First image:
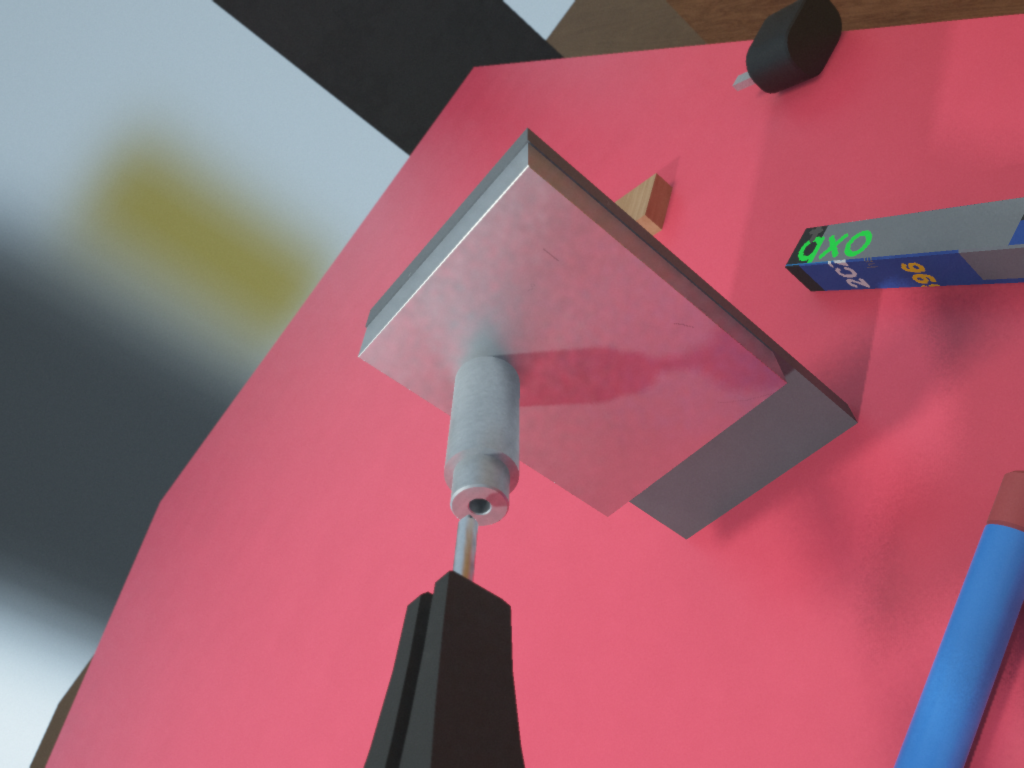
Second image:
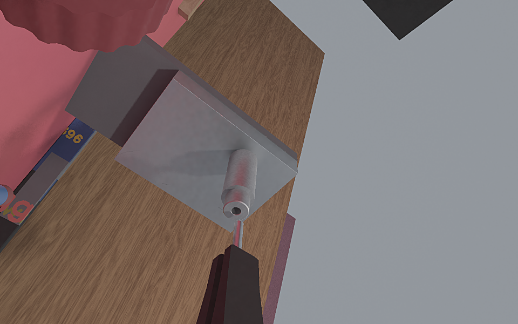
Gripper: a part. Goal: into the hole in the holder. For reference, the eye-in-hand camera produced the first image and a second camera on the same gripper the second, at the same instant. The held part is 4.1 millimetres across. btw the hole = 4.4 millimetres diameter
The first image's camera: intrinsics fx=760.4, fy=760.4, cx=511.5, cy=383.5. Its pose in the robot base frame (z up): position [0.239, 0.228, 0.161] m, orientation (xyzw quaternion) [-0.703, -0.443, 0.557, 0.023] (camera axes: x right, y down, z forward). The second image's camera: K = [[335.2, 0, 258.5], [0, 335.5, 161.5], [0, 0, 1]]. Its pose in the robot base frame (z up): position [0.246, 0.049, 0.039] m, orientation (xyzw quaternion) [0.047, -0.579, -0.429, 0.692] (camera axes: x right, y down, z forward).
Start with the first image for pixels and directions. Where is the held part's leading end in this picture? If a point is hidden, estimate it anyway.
(469, 516)
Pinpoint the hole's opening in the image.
(479, 506)
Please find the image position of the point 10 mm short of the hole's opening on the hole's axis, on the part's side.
(477, 544)
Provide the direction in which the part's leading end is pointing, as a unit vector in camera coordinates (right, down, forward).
[0.02, -0.57, 0.82]
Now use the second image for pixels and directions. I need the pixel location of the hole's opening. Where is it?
(236, 211)
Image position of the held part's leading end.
(239, 219)
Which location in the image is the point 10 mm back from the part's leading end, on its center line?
(237, 236)
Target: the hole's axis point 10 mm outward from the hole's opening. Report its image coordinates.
(233, 226)
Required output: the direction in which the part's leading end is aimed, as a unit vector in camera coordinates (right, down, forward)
[0.02, -0.57, 0.82]
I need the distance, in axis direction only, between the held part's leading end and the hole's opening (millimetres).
4.0 mm
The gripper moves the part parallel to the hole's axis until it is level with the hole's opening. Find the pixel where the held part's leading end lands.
(240, 213)
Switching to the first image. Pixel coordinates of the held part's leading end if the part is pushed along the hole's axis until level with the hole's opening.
(470, 501)
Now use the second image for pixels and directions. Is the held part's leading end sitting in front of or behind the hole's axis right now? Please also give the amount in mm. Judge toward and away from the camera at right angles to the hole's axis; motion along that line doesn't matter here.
Behind, 1.2 mm
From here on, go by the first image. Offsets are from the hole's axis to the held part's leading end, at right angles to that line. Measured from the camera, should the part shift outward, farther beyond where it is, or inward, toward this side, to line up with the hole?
Outward
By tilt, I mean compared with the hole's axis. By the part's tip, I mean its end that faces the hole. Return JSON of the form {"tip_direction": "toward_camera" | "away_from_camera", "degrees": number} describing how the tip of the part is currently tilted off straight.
{"tip_direction": "away_from_camera", "degrees": 2}
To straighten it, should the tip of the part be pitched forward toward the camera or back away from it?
The tip should be pitched forward toward the camera.
